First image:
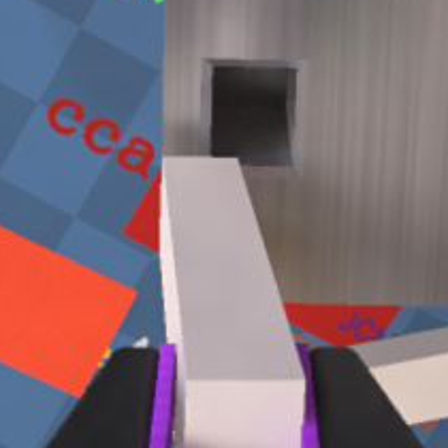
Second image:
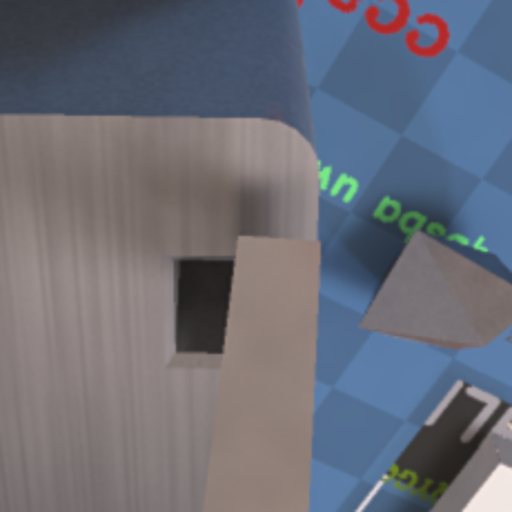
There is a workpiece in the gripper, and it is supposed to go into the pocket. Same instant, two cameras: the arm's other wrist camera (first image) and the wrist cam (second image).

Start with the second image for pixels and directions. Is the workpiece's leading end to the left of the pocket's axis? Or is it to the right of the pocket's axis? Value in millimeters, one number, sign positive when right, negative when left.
+8.6
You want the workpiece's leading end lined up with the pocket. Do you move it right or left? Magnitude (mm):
Left, 8.6 mm
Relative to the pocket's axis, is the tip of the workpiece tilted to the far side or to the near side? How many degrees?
Near side, 3 degrees
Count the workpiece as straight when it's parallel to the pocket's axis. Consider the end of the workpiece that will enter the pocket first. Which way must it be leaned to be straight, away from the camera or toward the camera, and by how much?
Away from the camera, 3°
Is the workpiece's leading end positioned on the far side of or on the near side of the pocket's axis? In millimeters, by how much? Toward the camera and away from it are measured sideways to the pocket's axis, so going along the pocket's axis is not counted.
Near side, 10.3 mm
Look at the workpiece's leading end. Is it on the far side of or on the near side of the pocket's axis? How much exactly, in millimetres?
Near side, 10.3 mm
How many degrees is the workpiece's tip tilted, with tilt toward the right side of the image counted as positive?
5°
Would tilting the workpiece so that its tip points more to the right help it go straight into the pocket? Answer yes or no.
no
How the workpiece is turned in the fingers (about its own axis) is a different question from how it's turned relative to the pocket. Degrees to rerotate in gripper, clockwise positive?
-2°
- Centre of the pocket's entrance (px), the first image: (253, 119)
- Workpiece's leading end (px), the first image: (198, 202)
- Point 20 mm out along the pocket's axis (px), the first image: (255, 162)
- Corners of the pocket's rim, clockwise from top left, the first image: (211, 68), (297, 70), (293, 170), (209, 168)
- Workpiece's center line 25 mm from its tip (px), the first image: (208, 259)
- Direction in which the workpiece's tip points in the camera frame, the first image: [-0.08, -0.20, 0.98]
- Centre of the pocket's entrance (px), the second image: (219, 313)
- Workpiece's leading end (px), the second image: (277, 281)
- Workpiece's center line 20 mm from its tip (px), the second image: (270, 369)
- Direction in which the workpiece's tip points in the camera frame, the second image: [0.02, -0.66, 0.75]
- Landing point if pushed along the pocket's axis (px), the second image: (275, 251)
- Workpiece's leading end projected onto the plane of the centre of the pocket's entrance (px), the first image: (199, 182)
